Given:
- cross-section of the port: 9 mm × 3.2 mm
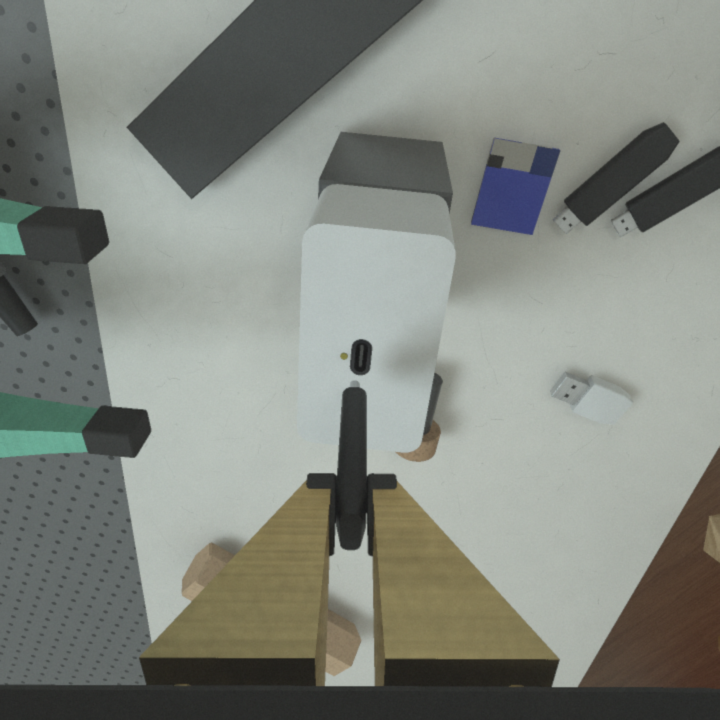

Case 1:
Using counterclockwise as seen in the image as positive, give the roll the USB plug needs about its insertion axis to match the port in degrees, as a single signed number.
-4
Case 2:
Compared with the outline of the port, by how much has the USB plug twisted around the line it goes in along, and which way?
Anticlockwise, 4°.
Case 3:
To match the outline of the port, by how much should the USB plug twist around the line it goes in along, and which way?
Clockwise, 4°.
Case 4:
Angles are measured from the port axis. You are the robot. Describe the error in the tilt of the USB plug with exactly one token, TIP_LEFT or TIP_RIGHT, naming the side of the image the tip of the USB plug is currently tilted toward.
TIP_LEFT
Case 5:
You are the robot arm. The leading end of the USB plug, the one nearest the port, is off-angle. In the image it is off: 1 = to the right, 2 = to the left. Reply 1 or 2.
2
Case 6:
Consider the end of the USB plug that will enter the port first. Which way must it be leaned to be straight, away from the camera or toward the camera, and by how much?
Toward the camera, 5°
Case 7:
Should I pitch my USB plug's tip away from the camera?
No.
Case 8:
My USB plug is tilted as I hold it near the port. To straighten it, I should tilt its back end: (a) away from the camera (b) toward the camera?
a
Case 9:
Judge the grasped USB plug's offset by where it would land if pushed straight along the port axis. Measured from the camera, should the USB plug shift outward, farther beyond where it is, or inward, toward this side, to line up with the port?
Inward
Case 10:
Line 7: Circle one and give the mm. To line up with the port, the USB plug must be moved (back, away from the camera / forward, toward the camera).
Forward, toward the camera, 4.0 mm
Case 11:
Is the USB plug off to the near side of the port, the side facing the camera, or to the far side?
far
